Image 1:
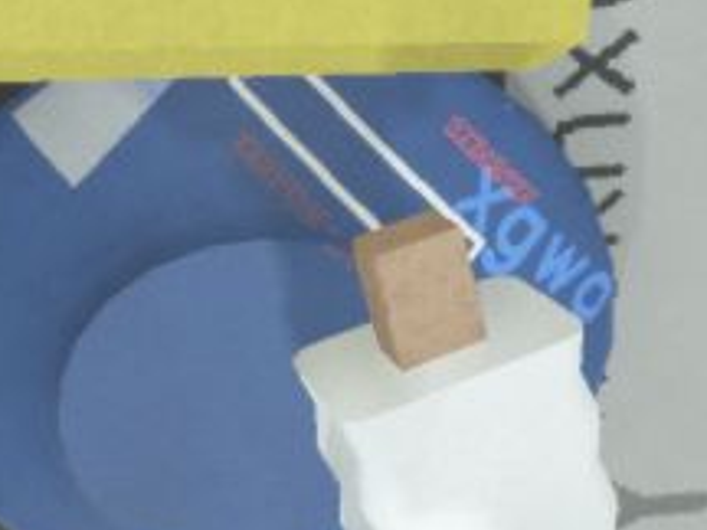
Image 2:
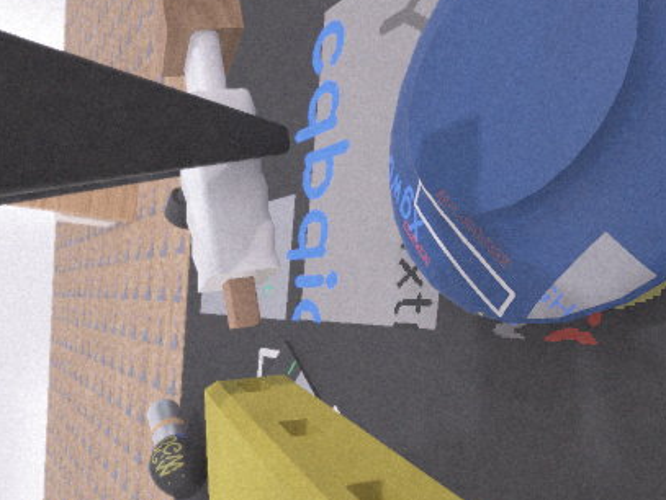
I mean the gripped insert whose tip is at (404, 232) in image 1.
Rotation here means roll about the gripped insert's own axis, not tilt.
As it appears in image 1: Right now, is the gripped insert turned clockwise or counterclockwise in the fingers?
counterclockwise
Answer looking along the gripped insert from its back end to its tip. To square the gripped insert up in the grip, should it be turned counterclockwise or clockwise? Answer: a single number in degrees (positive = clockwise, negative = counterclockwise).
-19.4
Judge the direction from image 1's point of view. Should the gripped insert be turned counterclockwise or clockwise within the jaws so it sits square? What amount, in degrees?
clockwise, 19.4°
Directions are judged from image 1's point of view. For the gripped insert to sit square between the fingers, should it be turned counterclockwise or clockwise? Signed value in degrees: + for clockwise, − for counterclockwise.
19.4
